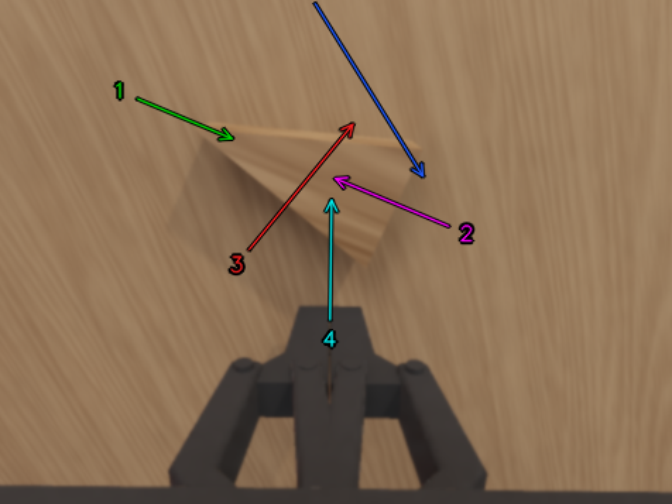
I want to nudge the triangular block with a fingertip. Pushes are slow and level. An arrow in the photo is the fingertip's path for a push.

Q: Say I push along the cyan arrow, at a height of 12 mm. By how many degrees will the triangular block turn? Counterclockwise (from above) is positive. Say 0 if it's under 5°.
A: 33
